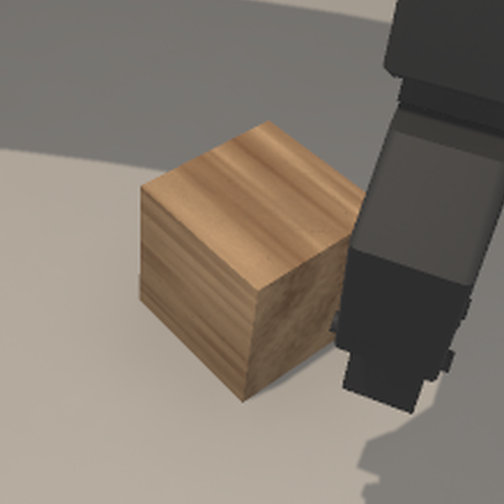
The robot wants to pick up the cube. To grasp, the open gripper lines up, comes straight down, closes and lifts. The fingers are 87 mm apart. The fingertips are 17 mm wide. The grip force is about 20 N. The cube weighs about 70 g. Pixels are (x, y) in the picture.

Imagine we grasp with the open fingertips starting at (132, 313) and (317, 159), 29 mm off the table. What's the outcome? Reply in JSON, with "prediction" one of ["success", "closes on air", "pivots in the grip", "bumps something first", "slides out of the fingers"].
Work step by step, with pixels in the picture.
Way in: clear.
The fingers overlap it by 20 mm from their tips.
Width at the pads: 51 mm
Once gripped, the pads press on it about 10° from head-on.
Weight: about 70 g
Center of mass: (255, 257), 10 mm horizontally from the middle of where it's gripped
The pads can hold that.
Answer: {"prediction": "success"}
